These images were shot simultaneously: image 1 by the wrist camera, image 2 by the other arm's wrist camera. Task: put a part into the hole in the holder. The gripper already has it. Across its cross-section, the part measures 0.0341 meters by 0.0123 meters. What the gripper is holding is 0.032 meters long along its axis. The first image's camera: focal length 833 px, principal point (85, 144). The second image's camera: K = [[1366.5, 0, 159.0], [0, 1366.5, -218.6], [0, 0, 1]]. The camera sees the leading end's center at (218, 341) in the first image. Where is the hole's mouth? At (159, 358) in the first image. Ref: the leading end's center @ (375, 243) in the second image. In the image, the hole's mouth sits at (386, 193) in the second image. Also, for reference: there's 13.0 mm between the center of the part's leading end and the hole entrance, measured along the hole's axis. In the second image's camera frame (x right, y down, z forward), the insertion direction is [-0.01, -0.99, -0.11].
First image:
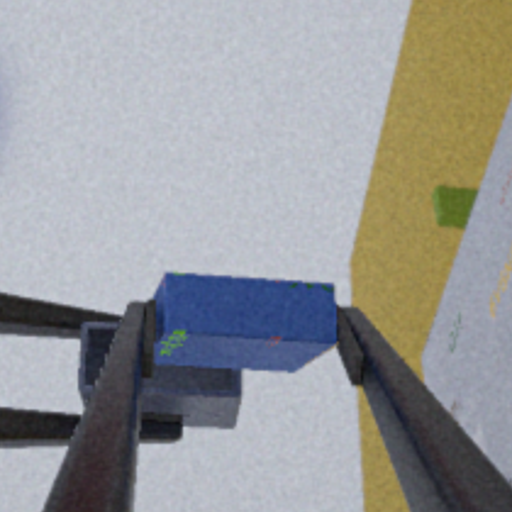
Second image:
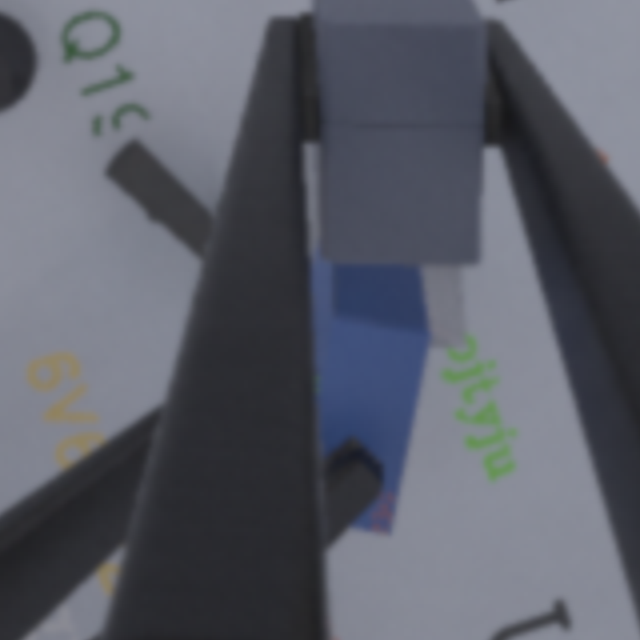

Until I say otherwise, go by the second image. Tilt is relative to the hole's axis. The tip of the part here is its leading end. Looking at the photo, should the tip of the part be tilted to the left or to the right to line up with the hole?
To the left.
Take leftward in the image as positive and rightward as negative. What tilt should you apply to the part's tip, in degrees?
9°
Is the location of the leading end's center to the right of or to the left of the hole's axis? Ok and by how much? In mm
left, 1.3 mm
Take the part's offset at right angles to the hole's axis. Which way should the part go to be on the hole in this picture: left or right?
right
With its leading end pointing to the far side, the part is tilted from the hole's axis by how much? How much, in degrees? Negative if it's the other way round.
-8
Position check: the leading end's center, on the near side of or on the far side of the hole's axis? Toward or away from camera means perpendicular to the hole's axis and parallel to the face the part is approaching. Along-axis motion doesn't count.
far side
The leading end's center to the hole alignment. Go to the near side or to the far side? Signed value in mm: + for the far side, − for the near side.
-13.8
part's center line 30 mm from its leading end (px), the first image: (249, 309)
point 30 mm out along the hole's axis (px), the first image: (157, 310)
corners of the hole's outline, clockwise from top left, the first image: (87, 327), (234, 331), (236, 390), (83, 385)
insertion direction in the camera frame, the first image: [0.09, 0.55, 0.83]
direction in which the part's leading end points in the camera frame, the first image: [-0.06, 0.43, 0.90]
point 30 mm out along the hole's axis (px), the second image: (384, 419)
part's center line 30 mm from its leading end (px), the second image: (342, 425)
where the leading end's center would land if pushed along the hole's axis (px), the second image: (376, 152)
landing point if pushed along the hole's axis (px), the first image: (216, 360)
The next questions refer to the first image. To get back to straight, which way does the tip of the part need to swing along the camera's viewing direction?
Toward the camera
